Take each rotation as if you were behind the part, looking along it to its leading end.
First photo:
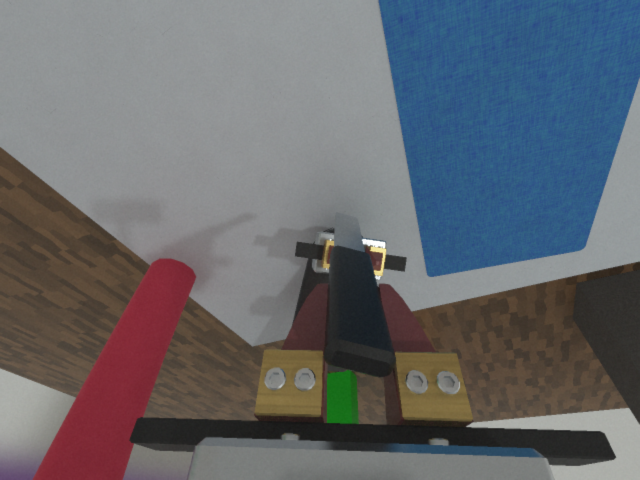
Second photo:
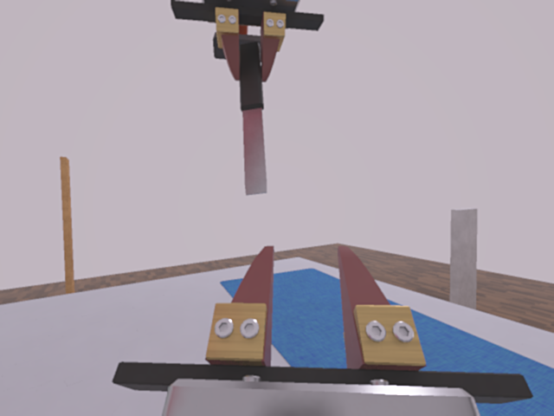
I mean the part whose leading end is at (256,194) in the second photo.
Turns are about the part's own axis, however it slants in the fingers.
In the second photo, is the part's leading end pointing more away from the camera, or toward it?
Toward

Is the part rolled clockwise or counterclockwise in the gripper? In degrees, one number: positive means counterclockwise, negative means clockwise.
-16
